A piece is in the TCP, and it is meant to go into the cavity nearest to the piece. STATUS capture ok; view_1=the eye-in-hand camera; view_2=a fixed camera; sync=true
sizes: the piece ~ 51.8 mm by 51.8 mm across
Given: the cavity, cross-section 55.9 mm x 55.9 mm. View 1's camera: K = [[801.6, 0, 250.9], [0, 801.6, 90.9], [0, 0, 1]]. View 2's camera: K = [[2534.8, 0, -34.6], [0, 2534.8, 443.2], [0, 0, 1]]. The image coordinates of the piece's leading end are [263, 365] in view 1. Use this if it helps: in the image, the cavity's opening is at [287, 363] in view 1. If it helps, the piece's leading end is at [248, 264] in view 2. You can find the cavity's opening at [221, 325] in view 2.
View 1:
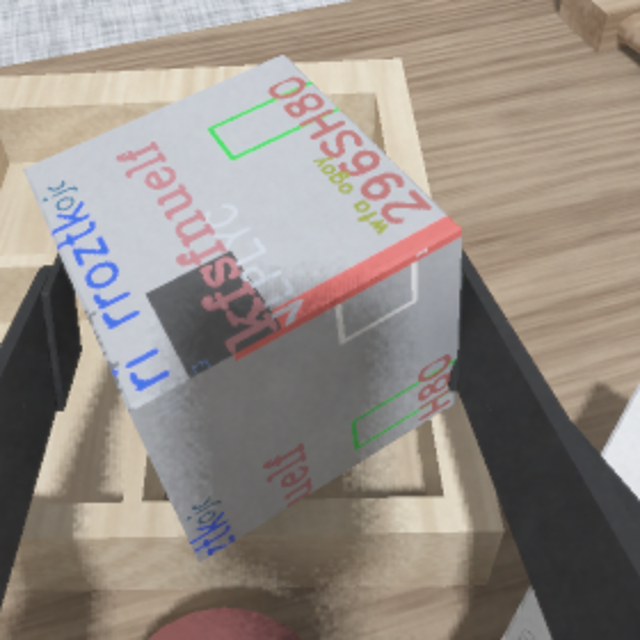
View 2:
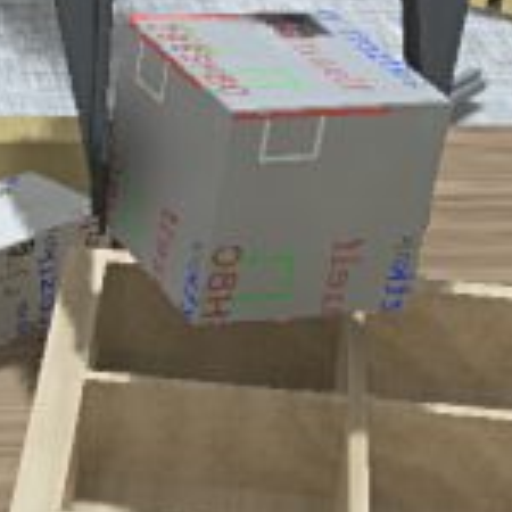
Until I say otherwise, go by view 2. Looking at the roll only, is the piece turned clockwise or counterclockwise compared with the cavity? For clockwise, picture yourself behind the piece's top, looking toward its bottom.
Counterclockwise

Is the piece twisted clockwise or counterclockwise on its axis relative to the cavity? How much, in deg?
Counterclockwise, 28°

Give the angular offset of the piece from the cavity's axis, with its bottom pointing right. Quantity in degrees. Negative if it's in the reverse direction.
-4

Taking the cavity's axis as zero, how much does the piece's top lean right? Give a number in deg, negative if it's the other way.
4

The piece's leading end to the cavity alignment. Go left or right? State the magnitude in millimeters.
Left, 4.4 mm

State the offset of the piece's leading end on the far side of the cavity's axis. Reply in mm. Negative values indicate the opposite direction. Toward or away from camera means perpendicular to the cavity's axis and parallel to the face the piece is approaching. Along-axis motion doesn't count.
7.6

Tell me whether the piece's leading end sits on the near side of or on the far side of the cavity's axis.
Far side

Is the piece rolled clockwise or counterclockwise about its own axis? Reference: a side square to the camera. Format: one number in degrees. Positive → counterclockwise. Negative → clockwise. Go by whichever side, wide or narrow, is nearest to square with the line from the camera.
31

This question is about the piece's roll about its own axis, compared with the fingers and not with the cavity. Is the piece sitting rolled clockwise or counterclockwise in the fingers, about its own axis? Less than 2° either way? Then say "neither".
Counterclockwise
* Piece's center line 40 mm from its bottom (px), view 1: [231, 232]
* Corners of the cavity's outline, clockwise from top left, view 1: [168, 261], [403, 253], [444, 496], [141, 502]
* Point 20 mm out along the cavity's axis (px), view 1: [284, 306]
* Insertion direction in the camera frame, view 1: [0.07, 0.77, 0.64]
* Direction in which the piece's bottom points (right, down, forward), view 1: [0.14, 0.76, 0.63]
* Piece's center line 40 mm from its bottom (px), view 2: [280, 97]
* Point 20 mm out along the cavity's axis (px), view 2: [230, 243]
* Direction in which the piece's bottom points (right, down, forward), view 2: [-0.12, 0.86, 0.50]
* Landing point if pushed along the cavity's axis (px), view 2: [243, 312]
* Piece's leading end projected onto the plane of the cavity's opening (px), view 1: [266, 397]
